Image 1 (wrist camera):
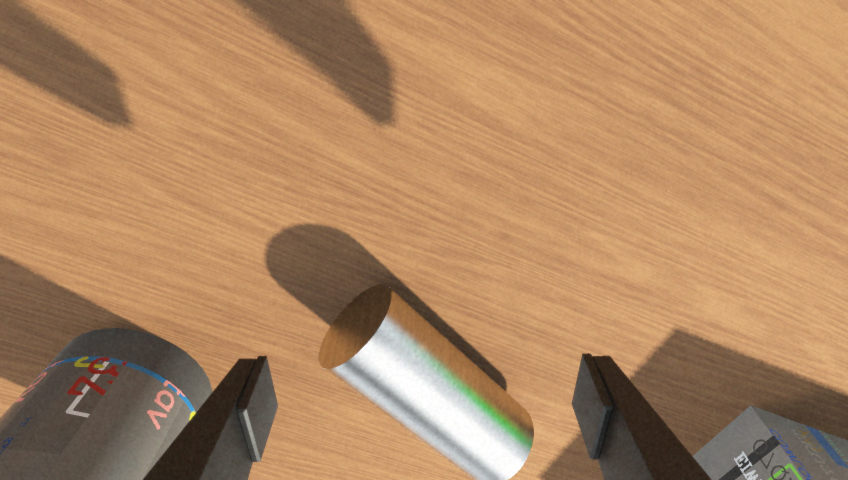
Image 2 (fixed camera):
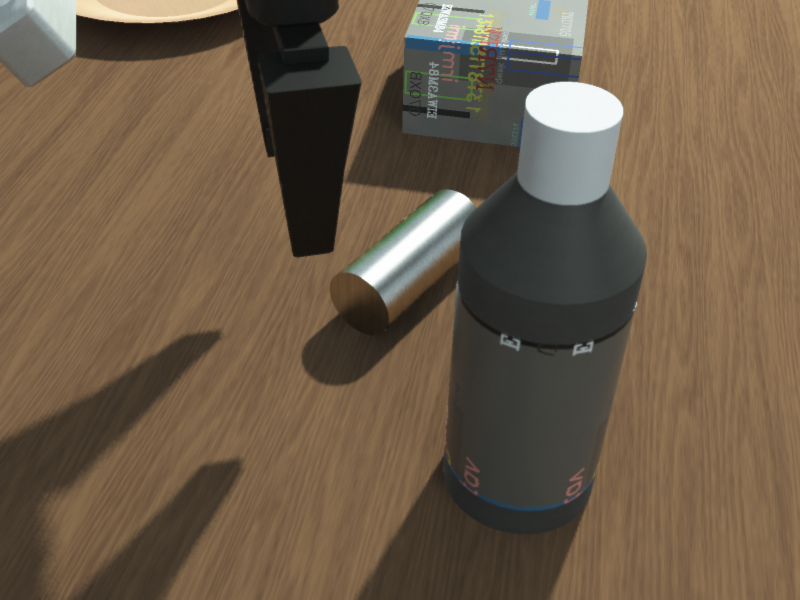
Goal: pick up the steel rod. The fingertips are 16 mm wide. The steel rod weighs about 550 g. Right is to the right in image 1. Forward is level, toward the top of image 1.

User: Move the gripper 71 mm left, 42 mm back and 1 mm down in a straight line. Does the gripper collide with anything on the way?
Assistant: Yes
